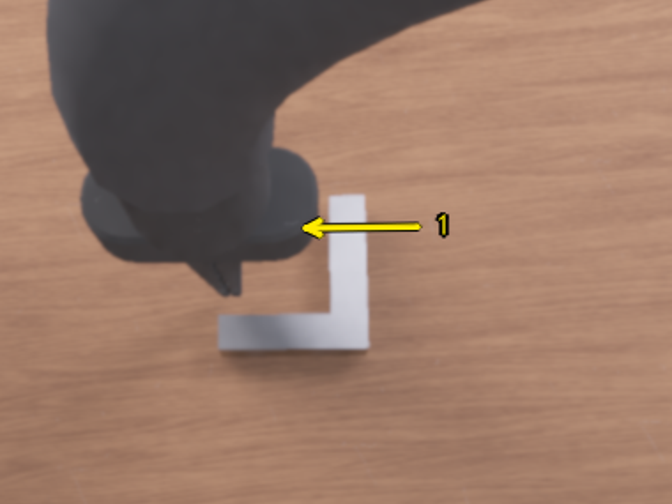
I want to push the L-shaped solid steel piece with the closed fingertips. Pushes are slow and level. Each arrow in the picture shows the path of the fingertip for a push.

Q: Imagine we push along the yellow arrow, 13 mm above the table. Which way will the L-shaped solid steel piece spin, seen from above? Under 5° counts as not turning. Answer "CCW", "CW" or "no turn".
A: CCW
